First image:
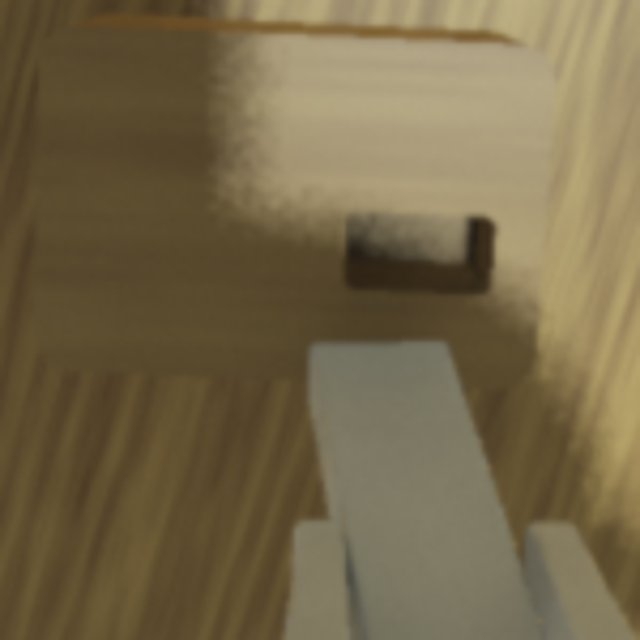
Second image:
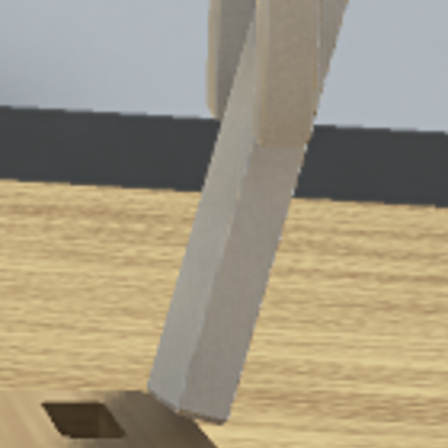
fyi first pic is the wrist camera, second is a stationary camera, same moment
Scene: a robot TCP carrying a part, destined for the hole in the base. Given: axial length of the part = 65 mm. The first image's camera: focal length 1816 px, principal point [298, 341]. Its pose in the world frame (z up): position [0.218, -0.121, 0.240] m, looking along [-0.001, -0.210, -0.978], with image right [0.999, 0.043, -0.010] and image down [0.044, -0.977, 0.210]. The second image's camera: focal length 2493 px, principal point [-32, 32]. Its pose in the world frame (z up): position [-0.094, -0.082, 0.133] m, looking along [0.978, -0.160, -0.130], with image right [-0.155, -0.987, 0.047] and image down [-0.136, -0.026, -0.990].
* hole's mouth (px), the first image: [419, 253]
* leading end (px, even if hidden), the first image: [376, 368]
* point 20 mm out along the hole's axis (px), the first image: [430, 284]
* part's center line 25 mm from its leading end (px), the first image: [405, 482]
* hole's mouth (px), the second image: [83, 419]
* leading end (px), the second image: [184, 410]
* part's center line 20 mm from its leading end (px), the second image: [225, 269]
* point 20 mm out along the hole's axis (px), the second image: [90, 276]
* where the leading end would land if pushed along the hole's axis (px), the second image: [183, 428]
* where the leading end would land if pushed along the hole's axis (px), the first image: [376, 363]

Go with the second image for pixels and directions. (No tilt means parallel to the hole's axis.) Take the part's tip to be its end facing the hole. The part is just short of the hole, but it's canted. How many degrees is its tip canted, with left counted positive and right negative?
+13°

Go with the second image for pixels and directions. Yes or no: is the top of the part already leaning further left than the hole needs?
no

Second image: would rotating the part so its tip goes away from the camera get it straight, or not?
yes

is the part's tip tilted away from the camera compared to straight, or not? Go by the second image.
no

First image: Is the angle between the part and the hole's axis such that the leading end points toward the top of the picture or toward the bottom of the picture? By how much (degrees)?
15° up

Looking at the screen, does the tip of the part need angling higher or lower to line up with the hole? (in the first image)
Lower
